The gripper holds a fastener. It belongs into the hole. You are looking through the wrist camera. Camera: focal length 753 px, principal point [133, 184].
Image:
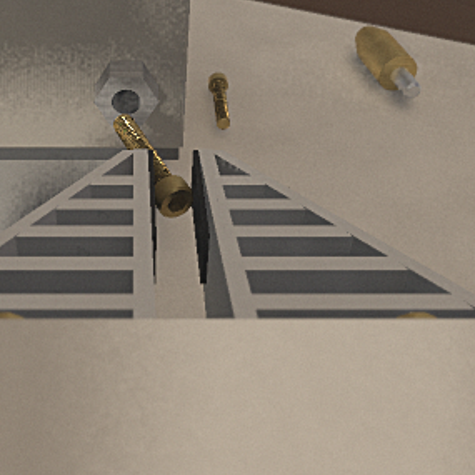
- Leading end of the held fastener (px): [122, 122]
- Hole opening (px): [126, 102]
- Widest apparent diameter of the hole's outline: 29 px
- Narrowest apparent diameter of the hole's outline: 25 px
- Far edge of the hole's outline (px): [126, 114]
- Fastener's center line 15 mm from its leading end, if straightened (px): [121, 172]
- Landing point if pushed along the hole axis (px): [123, 101]
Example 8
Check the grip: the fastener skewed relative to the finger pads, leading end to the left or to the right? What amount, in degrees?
20.9° left
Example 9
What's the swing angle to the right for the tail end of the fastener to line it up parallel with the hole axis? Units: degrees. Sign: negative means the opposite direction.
-20.9
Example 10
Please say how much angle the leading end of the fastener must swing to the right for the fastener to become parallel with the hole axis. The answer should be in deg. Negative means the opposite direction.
20.9
